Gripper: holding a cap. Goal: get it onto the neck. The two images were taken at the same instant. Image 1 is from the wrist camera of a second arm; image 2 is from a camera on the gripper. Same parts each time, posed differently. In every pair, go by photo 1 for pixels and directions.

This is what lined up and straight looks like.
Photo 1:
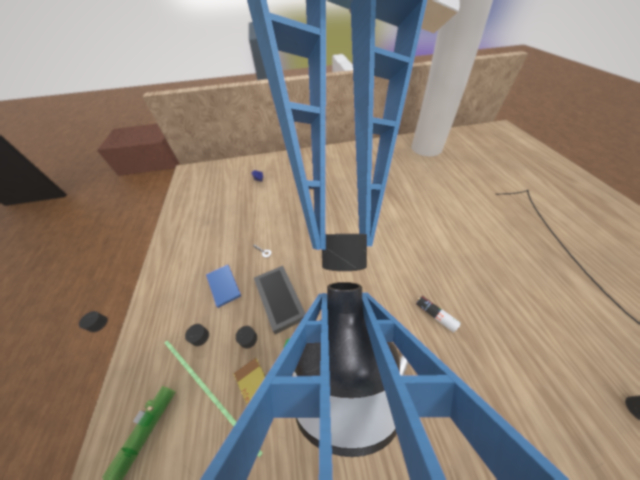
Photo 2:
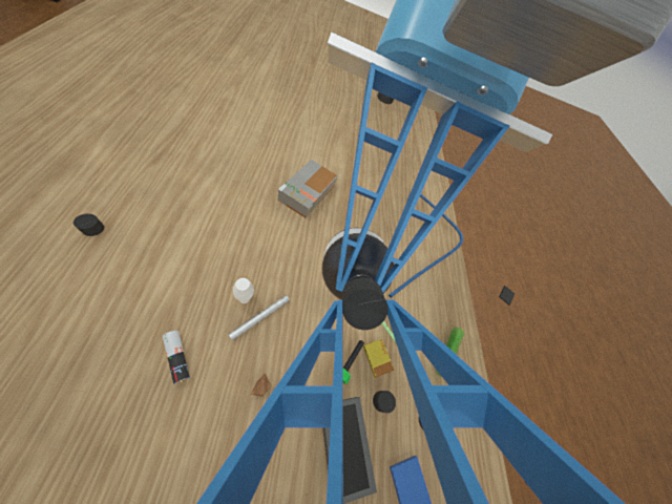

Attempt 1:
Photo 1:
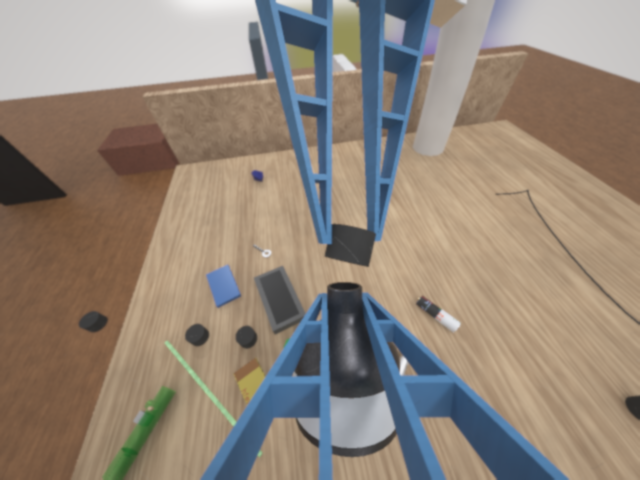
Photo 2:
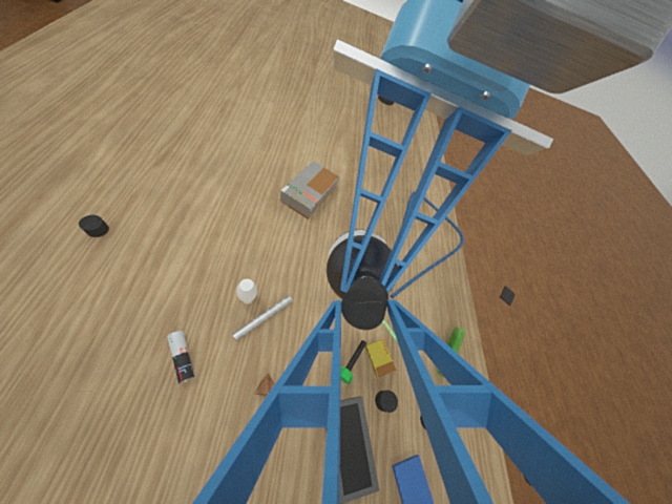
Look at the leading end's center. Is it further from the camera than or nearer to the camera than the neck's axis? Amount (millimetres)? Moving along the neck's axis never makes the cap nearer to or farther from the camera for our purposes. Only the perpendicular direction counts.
1.8 mm nearer

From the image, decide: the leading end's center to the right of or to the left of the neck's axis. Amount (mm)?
1.0 mm right

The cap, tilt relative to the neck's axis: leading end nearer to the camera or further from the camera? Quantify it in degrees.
8° nearer

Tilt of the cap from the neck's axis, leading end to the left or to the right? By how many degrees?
13° left

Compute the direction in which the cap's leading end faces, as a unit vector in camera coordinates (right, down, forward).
[-0.23, 0.97, -0.04]

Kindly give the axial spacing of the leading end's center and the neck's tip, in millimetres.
12.2

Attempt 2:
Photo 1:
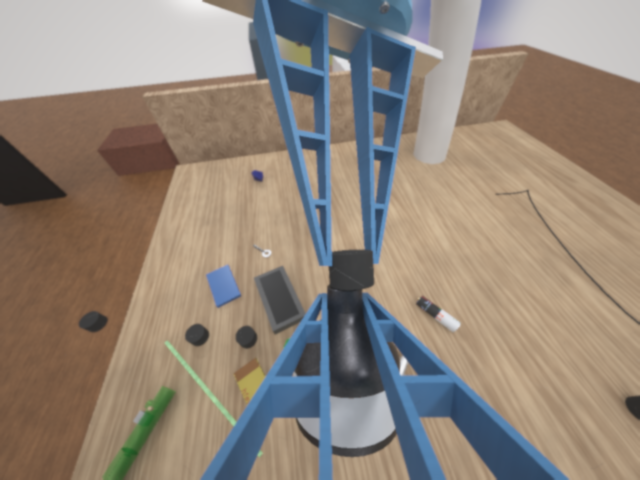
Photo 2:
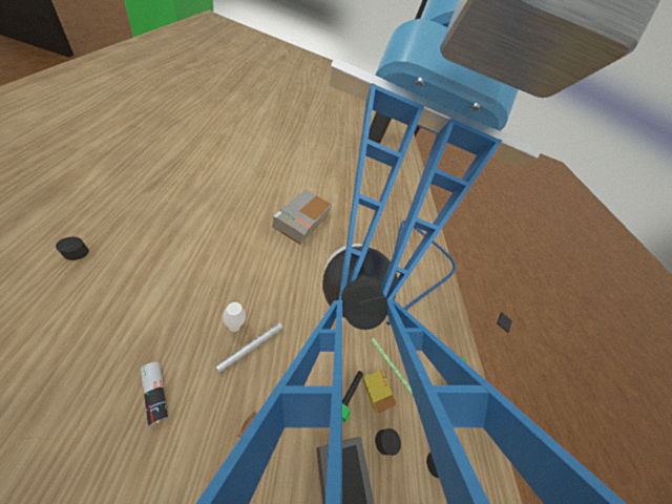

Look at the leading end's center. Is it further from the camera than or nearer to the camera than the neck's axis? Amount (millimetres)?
0.8 mm further

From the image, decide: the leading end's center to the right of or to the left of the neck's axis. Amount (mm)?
3.6 mm right

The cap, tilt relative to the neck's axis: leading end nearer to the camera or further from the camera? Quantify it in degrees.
0°

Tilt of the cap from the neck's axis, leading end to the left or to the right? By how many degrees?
3° right

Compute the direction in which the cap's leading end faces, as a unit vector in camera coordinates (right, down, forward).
[0.07, 1.00, 0.06]

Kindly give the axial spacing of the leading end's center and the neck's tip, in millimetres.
0.6

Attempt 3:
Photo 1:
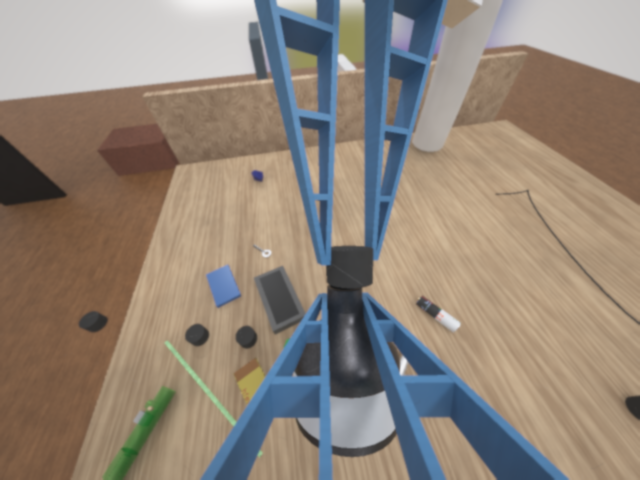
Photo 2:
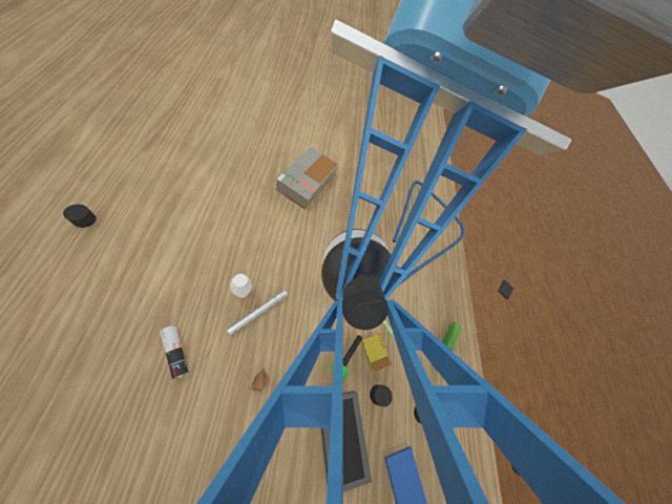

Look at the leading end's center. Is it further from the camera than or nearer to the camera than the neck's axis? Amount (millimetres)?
4.0 mm nearer

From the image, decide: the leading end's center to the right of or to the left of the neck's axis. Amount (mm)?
2.4 mm right

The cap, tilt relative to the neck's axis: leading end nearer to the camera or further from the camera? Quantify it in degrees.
1° further

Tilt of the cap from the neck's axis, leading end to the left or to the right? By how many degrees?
1° left

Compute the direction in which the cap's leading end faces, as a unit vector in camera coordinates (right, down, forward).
[0.01, 1.00, 0.09]

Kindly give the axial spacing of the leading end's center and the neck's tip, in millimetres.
3.0

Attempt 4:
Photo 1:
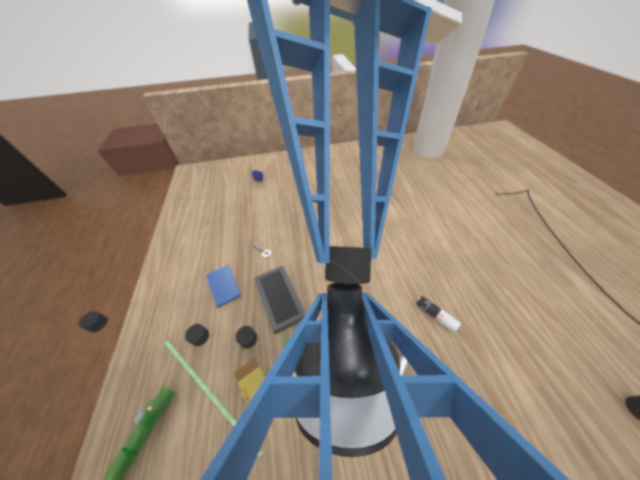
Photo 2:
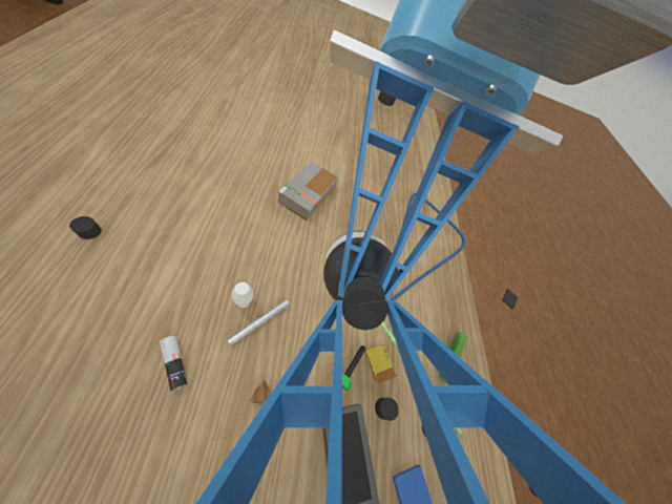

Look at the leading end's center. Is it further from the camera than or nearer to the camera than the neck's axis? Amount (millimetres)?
1.3 mm nearer

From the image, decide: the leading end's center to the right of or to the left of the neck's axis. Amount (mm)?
1.4 mm right

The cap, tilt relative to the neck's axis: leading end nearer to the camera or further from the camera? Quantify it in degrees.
4° nearer

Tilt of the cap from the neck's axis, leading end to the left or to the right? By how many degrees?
3° left

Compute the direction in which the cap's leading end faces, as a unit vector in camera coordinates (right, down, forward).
[-0.04, 1.00, -0.01]

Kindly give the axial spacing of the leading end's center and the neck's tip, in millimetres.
3.2
